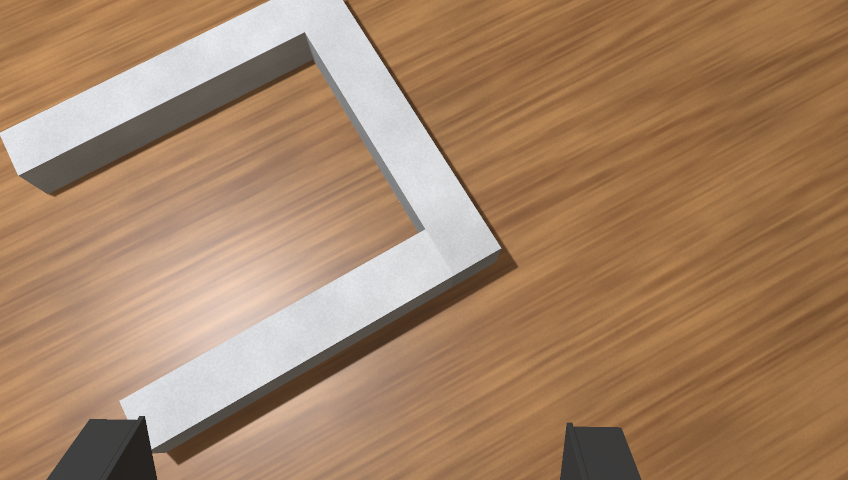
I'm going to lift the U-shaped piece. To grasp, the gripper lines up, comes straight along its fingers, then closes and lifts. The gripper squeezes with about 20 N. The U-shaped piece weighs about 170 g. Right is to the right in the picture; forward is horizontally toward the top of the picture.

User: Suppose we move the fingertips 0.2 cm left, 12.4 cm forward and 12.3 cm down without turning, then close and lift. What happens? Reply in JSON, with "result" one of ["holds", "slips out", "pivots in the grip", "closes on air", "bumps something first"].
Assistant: {"result": "pivots in the grip"}

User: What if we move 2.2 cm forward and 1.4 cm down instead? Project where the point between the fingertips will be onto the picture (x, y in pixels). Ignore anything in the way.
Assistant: (366, 346)

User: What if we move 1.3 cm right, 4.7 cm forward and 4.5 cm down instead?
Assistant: (427, 270)

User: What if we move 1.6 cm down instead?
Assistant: (364, 454)

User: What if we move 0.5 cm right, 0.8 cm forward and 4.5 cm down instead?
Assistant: (392, 418)

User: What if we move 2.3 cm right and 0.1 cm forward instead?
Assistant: (479, 450)

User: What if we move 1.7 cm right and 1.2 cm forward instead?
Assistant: (448, 394)
